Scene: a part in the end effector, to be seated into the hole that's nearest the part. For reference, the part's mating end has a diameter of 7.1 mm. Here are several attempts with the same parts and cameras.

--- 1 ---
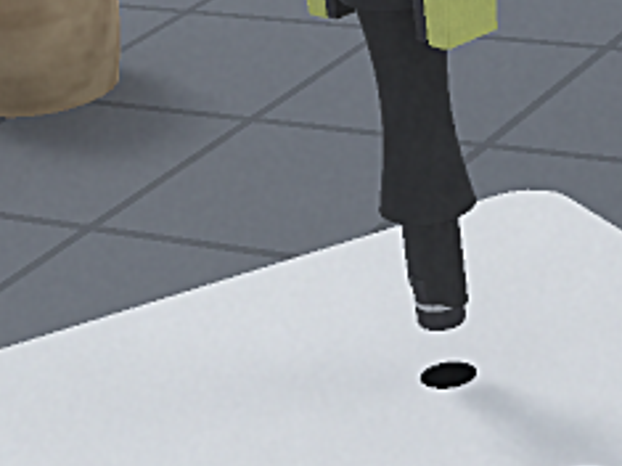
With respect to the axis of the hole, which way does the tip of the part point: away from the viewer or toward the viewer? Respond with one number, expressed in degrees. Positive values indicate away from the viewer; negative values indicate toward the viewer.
0.0
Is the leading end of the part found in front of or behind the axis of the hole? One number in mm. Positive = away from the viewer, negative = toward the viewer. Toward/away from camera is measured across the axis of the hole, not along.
0
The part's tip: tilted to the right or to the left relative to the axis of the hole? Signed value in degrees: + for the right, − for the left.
0.0
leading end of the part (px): x=441, y=320
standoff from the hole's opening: 9 mm

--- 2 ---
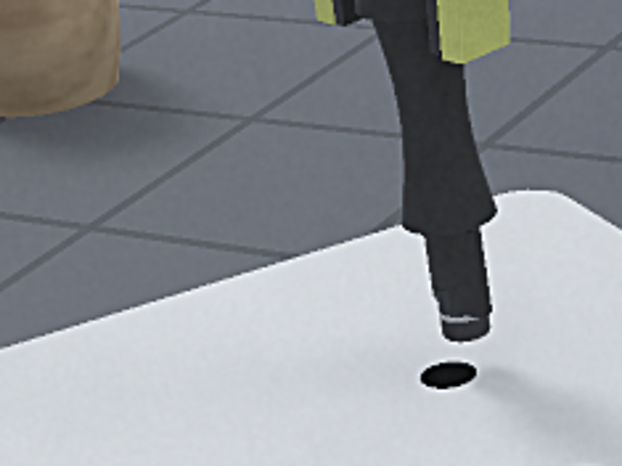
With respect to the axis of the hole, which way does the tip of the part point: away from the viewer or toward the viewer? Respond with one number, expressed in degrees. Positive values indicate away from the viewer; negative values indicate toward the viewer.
-2.2
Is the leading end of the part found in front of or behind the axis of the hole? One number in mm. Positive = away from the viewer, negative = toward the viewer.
2
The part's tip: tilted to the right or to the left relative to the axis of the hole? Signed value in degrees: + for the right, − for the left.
1.7
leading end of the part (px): x=466, y=332
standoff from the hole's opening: 6 mm

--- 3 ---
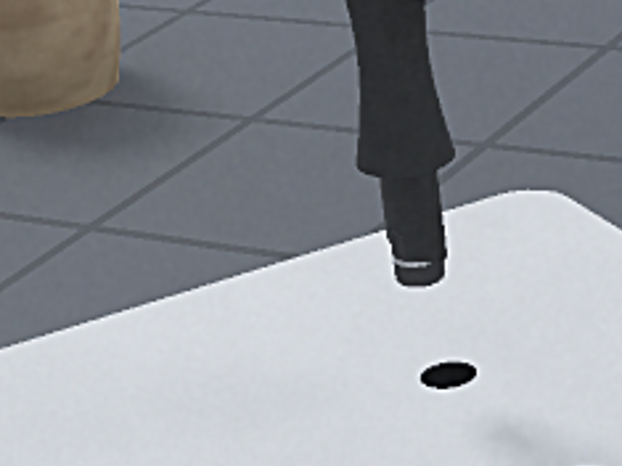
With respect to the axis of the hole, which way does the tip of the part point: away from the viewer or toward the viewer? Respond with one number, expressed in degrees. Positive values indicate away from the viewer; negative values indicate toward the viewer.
0.0
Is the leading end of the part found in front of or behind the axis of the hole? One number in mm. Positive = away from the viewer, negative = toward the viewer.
-4
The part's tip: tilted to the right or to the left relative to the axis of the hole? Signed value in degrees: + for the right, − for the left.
0.0
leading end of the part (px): x=420, y=277
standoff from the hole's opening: 18 mm

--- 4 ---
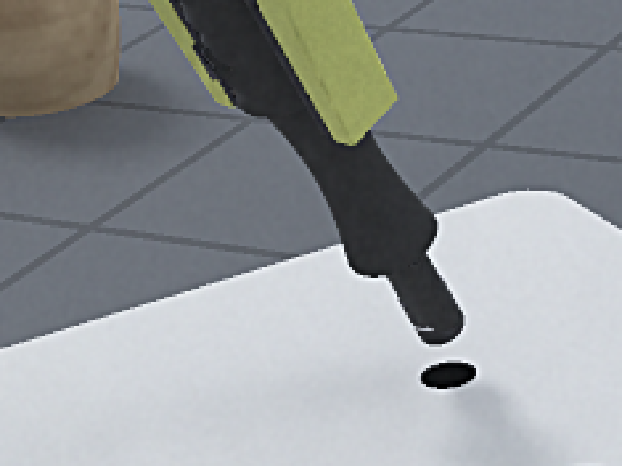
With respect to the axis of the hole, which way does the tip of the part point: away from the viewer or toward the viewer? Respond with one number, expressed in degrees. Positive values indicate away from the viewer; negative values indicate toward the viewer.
15.7
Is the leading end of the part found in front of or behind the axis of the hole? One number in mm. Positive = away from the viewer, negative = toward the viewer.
0
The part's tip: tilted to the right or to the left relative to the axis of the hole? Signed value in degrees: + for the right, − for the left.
17.7
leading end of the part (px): x=442, y=328
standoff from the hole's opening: 8 mm

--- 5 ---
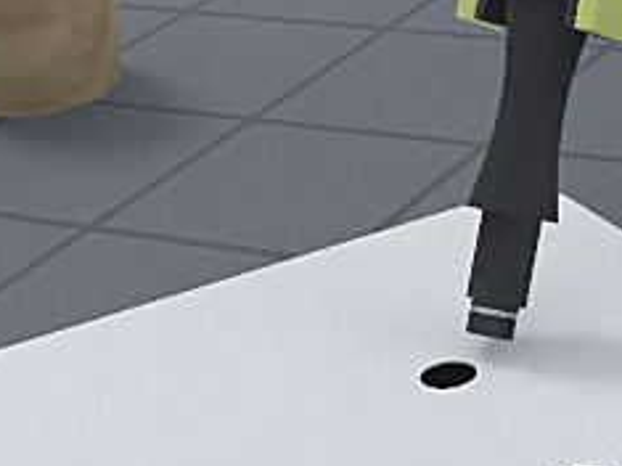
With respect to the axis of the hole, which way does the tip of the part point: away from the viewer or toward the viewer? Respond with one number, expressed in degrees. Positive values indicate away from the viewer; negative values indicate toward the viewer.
-24.6
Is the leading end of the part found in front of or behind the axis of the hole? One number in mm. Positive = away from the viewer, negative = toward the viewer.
6
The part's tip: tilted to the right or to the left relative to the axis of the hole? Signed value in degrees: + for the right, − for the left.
-17.5
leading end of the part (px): x=489, y=336
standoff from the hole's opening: 2 mm

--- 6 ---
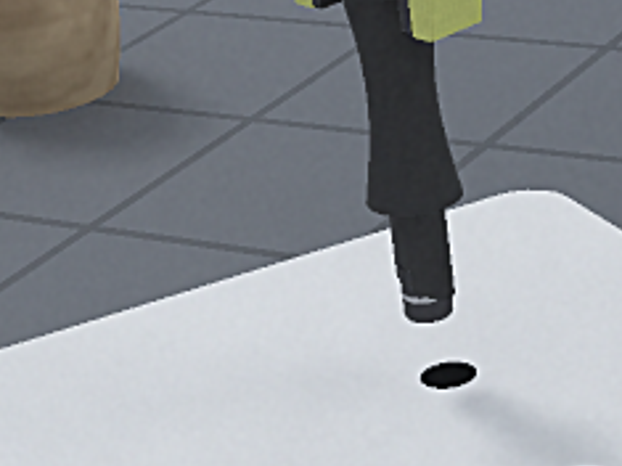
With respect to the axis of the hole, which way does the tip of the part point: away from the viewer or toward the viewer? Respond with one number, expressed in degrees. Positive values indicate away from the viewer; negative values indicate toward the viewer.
0.0
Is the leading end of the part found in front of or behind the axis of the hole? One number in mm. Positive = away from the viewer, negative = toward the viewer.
0
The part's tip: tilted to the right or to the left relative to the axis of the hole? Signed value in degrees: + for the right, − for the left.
0.0
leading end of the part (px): x=429, y=312
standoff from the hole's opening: 11 mm

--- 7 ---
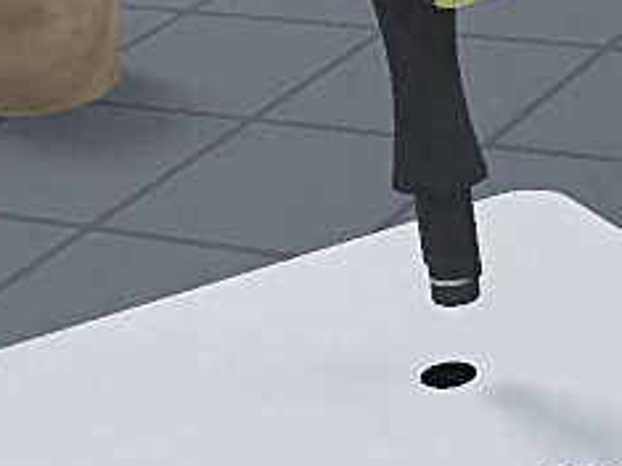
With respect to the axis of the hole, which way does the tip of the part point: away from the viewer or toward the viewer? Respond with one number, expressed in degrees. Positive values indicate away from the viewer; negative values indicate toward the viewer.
-4.7
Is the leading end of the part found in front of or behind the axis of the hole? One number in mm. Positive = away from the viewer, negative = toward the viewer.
1
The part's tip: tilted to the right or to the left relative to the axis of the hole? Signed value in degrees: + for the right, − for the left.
1.1
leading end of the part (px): x=456, y=297
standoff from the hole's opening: 12 mm

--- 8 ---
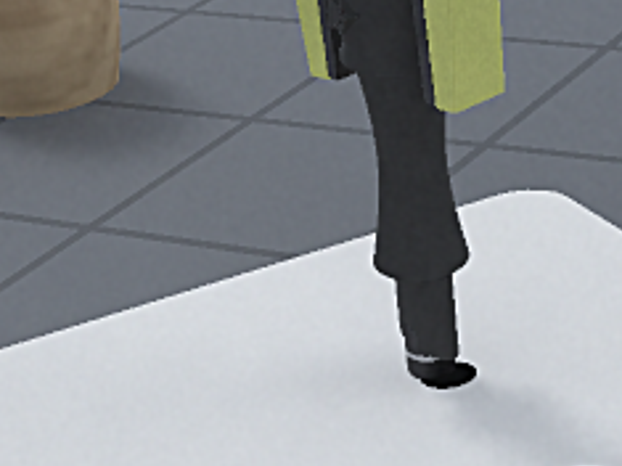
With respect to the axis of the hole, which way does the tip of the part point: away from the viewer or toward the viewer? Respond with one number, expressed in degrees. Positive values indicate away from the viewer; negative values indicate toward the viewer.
3.3
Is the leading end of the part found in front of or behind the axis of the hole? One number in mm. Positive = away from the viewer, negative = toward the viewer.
2
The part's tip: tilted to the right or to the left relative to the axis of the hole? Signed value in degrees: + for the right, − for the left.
-1.5
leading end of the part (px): x=431, y=368
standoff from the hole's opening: 0 mm
